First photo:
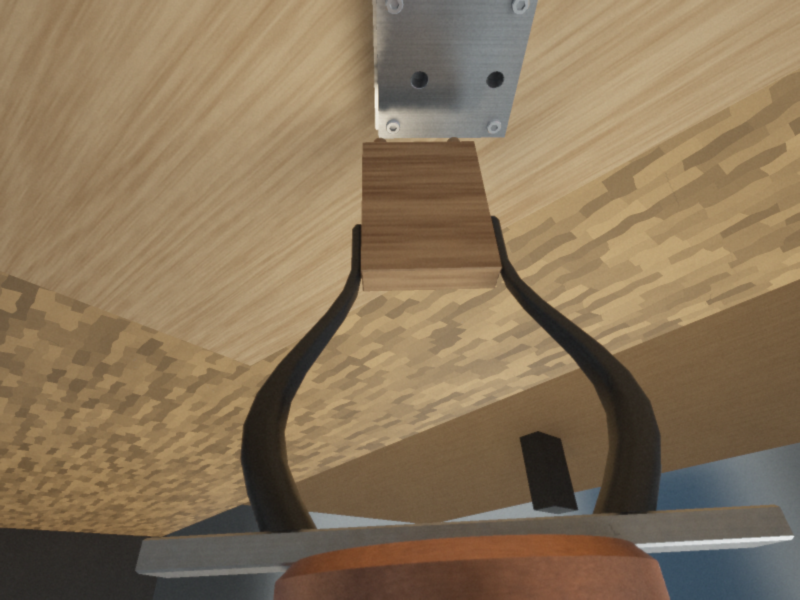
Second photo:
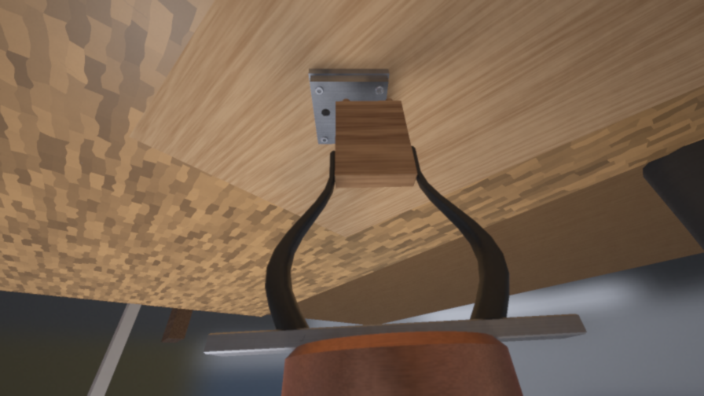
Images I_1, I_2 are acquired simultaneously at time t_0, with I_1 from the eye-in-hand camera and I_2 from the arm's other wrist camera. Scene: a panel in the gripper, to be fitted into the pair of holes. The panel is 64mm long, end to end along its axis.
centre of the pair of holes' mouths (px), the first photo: (457, 80)
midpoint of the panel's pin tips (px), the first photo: (416, 142)
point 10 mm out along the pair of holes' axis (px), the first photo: (460, 96)
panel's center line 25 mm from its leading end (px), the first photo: (421, 187)
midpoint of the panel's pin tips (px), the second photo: (367, 101)
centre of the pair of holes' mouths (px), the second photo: (345, 112)
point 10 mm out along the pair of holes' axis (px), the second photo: (345, 121)
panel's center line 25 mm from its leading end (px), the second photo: (370, 127)
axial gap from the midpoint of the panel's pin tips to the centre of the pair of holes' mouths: 1.12 cm
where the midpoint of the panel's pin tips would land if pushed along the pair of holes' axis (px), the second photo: (366, 90)
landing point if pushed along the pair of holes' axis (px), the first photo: (414, 123)
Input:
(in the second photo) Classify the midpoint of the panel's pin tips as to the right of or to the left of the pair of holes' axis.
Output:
right
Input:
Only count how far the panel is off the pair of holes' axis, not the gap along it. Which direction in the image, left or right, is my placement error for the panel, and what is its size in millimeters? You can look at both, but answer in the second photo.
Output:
Right, 15.3 mm
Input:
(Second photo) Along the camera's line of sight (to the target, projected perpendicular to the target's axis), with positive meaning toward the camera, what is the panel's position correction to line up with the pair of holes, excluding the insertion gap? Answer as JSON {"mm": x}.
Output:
{"mm": -16.2}
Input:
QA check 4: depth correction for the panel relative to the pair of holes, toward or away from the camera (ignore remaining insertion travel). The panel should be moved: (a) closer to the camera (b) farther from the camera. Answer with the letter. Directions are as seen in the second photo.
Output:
b
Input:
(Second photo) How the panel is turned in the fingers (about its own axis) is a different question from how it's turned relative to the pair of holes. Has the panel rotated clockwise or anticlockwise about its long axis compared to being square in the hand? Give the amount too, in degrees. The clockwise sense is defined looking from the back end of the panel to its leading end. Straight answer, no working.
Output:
4° clockwise
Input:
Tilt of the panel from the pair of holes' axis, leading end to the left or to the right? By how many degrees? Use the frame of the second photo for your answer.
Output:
0°
